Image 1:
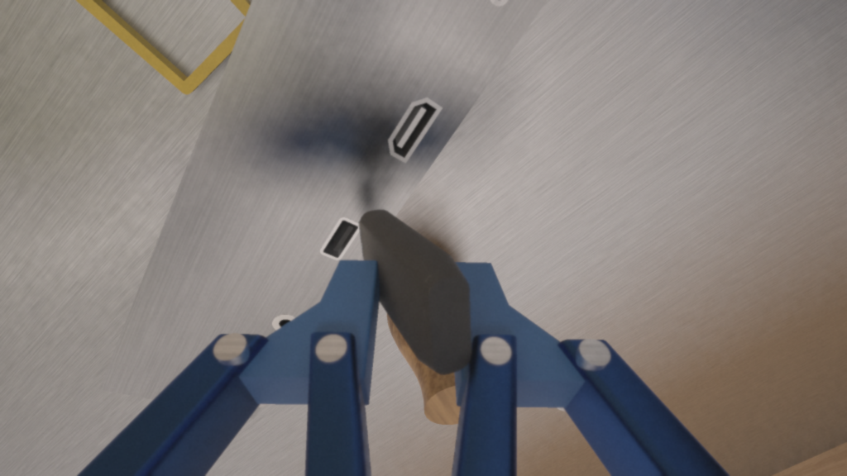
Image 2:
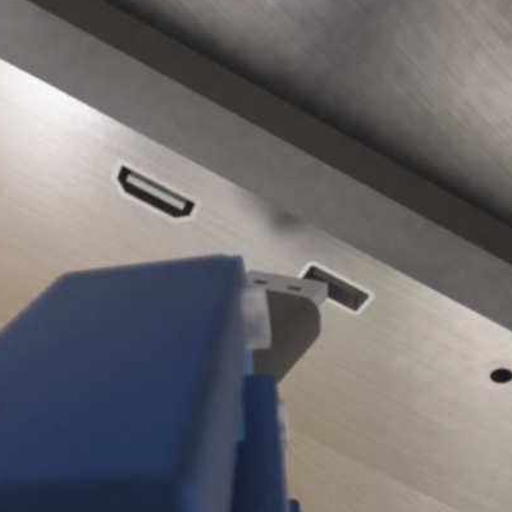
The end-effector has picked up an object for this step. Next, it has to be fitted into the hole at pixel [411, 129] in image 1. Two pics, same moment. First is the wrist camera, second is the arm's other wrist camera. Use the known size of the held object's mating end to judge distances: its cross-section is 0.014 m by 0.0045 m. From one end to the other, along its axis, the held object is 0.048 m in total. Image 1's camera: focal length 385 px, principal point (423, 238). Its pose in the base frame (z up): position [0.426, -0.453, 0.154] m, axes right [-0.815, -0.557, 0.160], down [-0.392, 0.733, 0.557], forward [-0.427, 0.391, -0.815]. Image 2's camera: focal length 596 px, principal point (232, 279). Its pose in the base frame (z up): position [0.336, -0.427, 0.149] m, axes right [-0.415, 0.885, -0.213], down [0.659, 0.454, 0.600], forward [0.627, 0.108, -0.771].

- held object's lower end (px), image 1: (368, 239)
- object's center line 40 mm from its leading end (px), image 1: (430, 305)
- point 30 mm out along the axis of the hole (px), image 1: (433, 182)
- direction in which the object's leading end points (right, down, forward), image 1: [-0.38, -0.27, 0.89]
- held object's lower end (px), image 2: (288, 287)
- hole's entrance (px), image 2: (154, 194)
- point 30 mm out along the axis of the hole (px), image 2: (87, 299)
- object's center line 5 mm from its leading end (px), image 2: (275, 299)
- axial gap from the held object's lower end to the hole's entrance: 10 mm
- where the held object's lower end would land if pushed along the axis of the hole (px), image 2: (296, 252)
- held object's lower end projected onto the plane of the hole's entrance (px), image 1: (367, 218)
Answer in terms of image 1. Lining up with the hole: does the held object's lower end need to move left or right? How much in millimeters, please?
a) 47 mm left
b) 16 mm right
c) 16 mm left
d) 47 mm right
b
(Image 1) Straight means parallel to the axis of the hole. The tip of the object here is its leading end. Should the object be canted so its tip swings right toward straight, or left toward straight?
Right
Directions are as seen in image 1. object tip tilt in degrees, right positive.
-15
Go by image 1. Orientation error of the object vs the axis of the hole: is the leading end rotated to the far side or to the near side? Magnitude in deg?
far side, 15 deg
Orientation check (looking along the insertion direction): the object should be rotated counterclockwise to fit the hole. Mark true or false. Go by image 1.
False
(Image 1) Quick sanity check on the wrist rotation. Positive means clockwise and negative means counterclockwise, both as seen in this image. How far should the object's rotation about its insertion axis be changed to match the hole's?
34°
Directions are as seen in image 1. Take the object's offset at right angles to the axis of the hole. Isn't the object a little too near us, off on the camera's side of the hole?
No
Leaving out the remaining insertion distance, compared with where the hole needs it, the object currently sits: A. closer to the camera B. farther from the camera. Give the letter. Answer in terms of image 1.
B
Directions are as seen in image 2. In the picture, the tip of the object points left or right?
right
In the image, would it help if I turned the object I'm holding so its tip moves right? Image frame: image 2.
No
